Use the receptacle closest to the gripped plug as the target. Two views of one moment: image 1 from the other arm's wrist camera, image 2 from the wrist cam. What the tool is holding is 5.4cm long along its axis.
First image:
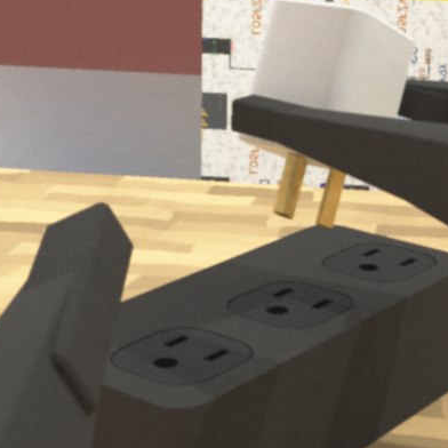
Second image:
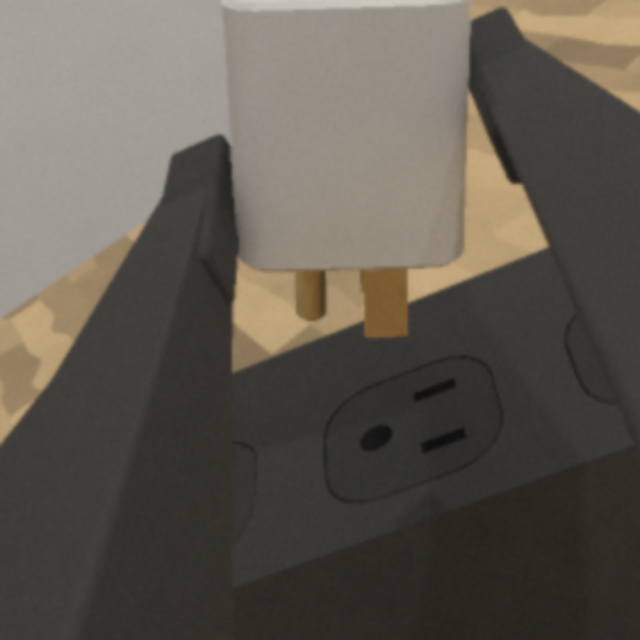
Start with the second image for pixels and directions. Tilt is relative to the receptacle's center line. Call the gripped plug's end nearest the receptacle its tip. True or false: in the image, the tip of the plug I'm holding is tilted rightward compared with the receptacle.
False
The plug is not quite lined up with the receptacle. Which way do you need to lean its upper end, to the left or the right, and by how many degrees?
To the left, 23°
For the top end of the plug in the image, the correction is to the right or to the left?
left
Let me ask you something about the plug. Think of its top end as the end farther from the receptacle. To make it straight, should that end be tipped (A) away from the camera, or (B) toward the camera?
A
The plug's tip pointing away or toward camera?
away
